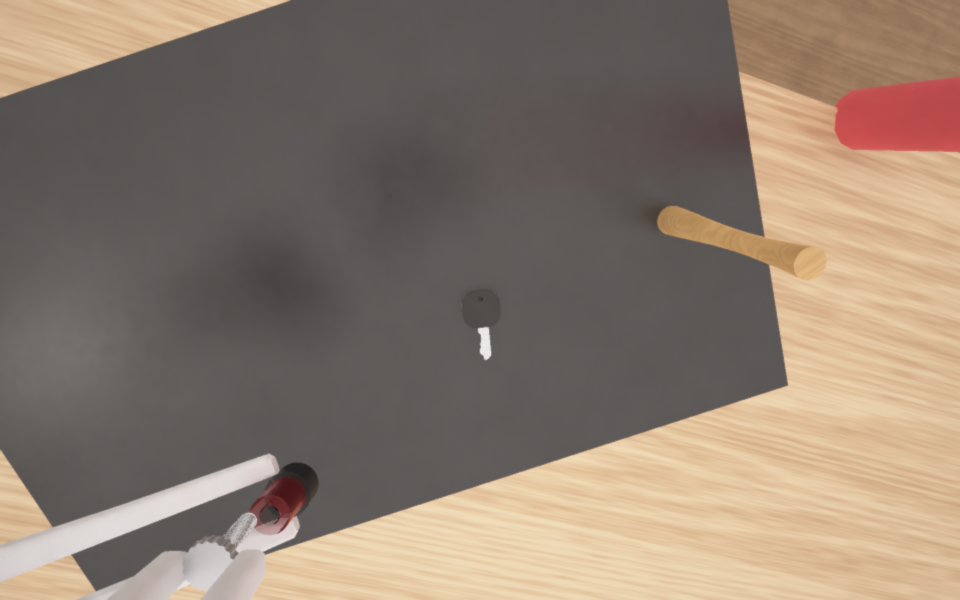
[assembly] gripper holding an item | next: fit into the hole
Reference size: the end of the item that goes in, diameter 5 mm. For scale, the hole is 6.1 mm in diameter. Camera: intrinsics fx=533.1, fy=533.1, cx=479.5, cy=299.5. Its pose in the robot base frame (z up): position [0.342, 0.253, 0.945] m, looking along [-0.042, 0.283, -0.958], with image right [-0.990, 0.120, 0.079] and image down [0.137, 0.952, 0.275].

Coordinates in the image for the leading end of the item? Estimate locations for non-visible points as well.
(248, 520)
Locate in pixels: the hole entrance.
(269, 515)
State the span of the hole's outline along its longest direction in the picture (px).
21
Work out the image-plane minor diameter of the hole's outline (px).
20
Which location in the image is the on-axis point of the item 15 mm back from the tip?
(226, 545)
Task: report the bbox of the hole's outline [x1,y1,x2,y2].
[259, 505, 279, 525]
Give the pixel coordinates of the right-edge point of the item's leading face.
(257, 520)
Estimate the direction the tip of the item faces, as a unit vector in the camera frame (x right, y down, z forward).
[-0.05, -0.02, 1.00]
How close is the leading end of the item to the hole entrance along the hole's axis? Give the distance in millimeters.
6 mm
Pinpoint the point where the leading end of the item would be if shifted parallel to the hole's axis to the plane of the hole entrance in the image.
(256, 512)
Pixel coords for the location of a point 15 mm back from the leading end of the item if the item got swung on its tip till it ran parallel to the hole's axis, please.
(225, 545)
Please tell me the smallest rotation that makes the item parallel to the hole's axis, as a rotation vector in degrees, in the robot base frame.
[1, 1, 0]
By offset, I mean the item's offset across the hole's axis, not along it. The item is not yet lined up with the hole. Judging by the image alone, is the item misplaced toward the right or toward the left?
Toward the left
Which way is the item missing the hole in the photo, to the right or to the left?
It's missing it to the left.
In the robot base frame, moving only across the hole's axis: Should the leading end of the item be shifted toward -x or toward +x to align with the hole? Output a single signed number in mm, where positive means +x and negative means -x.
-4
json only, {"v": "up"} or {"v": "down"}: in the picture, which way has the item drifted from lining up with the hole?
{"v": "up"}
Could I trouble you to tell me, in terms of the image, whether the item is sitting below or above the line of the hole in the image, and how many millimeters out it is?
Above, 1 mm
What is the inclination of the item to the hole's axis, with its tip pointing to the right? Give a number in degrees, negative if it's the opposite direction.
-1
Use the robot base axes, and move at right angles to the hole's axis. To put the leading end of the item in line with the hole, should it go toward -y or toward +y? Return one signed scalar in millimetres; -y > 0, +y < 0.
-2
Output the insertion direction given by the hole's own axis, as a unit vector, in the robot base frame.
[0.00, 0.27, -0.96]
